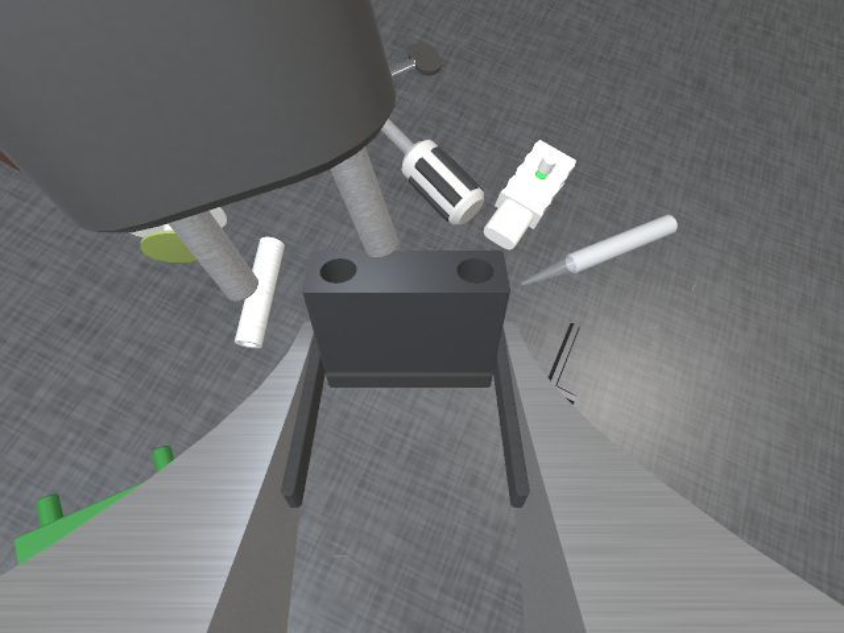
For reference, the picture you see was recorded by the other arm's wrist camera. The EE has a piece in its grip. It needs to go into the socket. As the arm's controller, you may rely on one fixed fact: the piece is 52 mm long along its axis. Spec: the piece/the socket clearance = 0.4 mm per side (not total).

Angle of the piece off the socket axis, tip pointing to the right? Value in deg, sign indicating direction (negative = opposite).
13.4
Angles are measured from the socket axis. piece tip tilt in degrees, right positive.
13.4
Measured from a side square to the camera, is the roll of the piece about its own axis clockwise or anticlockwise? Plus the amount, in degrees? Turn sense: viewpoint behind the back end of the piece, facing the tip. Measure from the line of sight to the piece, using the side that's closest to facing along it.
clockwise, 18.4°
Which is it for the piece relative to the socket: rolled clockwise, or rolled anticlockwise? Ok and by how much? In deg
anticlockwise, 9.7°
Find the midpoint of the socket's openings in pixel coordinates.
(406, 270)
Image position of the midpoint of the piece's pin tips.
(313, 270)
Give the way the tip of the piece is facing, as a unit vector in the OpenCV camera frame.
[0.24, 0.65, 0.72]
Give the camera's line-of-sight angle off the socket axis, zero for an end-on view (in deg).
48.0°
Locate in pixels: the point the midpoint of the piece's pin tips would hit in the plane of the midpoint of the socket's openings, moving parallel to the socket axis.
(317, 285)
